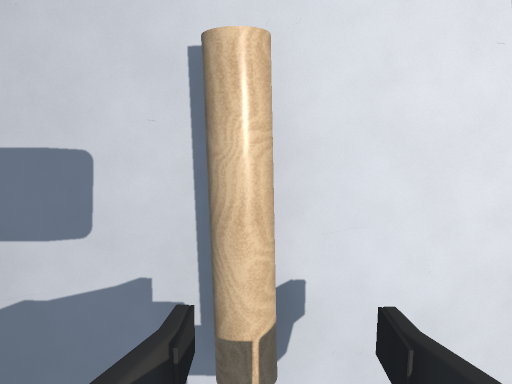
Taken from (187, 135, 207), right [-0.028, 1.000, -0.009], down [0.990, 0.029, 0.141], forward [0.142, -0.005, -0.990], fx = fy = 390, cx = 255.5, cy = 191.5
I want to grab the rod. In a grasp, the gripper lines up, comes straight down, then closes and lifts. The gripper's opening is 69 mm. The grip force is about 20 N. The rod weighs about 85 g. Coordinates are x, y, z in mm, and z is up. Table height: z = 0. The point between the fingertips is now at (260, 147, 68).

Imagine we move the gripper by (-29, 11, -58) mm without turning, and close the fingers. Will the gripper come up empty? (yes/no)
yes

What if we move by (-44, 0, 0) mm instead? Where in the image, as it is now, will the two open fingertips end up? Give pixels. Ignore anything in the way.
(195, 214) and (385, 216)
